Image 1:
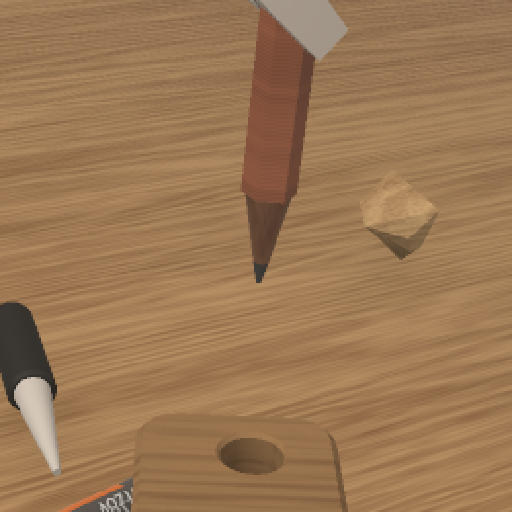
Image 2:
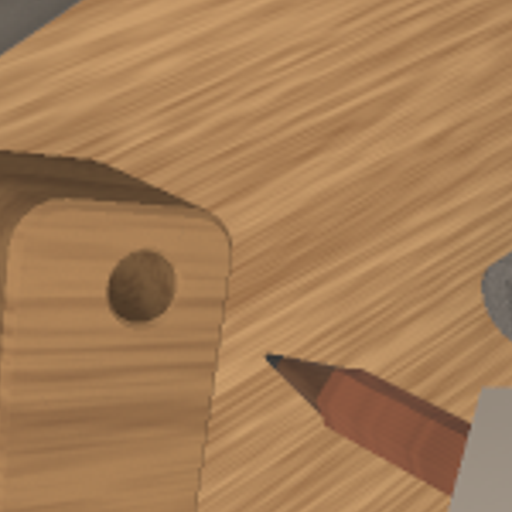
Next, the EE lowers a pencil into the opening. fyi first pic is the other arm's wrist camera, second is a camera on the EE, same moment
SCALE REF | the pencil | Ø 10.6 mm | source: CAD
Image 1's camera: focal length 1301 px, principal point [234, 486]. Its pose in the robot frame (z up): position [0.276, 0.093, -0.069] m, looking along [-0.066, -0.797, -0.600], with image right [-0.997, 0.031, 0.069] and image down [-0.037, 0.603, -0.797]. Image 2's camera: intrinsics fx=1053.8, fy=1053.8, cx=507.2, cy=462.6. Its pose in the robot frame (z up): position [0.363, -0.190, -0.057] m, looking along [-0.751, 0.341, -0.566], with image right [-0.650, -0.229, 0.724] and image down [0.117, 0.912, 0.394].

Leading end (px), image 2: [267, 356]
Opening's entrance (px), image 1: [252, 452]
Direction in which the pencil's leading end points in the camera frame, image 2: [-0.74, -0.38, 0.55]
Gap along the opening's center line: 40.7 mm
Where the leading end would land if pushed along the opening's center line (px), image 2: [137, 283]
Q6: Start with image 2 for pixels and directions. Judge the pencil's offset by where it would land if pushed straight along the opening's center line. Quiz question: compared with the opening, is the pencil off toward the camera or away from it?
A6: Toward it
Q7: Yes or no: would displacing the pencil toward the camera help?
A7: No
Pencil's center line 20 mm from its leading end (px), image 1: [269, 188]
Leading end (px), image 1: [258, 282]
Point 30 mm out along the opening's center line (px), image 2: [238, 341]
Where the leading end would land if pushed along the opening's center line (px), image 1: [243, 449]
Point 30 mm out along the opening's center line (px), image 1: [263, 332]
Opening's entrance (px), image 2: [146, 289]
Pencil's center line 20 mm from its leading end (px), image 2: [346, 398]
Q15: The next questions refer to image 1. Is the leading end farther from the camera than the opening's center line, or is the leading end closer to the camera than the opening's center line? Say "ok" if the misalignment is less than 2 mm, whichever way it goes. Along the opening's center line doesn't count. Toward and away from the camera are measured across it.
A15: ok
